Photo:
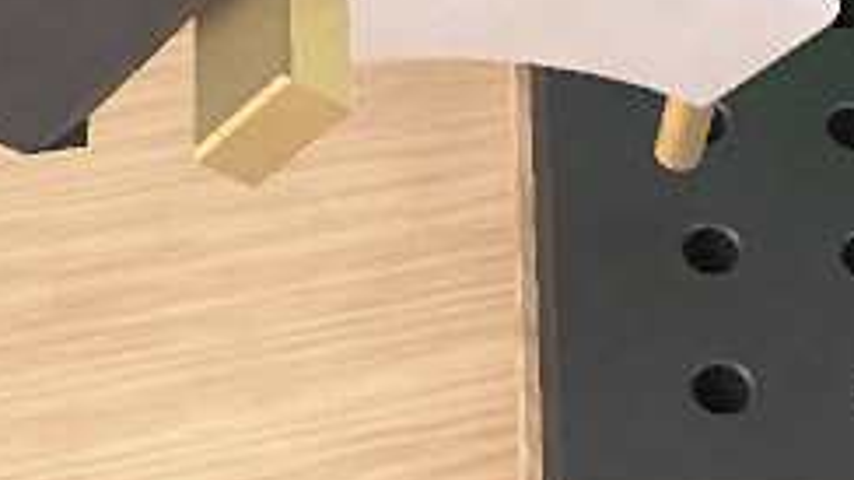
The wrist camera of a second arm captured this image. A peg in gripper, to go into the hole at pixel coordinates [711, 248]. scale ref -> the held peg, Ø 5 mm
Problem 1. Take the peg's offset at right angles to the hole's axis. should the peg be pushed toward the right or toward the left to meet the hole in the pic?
toward the right
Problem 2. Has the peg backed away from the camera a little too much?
Yes
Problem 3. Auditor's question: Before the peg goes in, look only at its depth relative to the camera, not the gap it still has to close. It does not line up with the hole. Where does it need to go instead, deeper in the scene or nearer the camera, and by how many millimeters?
Nearer the camera, 2 mm
